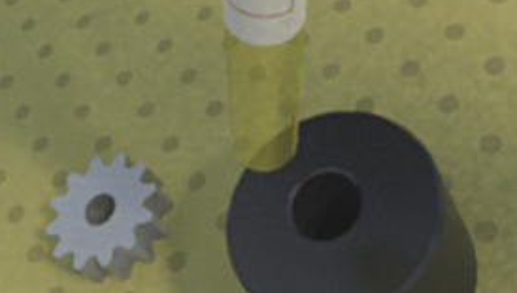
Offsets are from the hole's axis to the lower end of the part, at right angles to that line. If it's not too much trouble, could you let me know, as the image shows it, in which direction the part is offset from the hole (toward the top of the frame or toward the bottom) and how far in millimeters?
Toward the bottom of the frame, 2.9 mm
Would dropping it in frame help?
No
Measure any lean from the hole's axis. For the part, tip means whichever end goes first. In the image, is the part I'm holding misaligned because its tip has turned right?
No
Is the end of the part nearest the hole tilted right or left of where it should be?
left
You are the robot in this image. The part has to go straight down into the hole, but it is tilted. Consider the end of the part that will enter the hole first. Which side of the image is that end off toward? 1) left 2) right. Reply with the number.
1
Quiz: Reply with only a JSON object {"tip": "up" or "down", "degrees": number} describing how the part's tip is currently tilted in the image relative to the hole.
{"tip": "down", "degrees": 2}
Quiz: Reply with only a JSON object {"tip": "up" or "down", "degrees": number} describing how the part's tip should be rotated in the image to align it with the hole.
{"tip": "up", "degrees": 2}
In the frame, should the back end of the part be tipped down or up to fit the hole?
down
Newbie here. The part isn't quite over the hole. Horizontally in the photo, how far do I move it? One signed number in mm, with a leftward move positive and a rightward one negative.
-1.6 mm
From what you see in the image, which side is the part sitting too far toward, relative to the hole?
The left
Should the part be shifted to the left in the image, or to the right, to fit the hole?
It should be shifted to the right.
